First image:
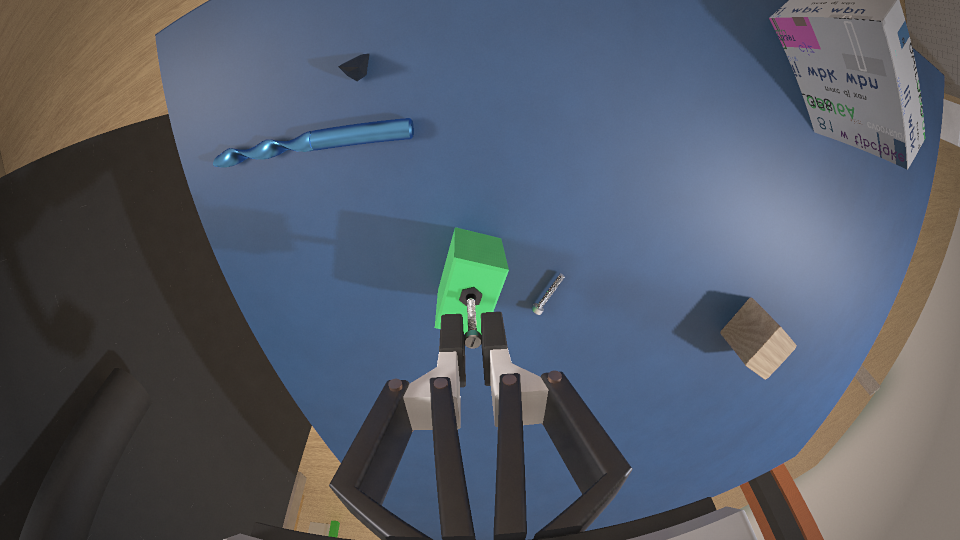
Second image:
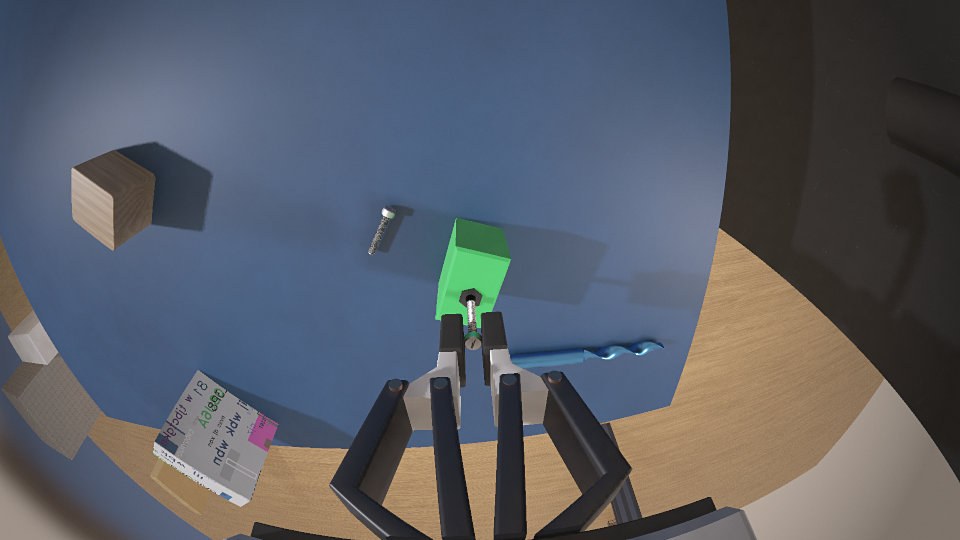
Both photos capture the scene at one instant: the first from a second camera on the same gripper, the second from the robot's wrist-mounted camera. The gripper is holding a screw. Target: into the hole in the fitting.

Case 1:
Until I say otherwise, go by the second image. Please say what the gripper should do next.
It's lined up and straight, so slide it straight in.
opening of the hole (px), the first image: [470, 297]
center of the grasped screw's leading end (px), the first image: [470, 301]
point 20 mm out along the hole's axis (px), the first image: [472, 322]
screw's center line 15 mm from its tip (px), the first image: [471, 320]
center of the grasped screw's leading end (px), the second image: [471, 303]
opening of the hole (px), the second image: [470, 299]
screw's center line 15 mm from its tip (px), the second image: [472, 322]
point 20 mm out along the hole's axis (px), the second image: [471, 324]
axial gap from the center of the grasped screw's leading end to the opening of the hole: 3.4 mm
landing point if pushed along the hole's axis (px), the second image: [470, 299]
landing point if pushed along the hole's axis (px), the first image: [470, 297]
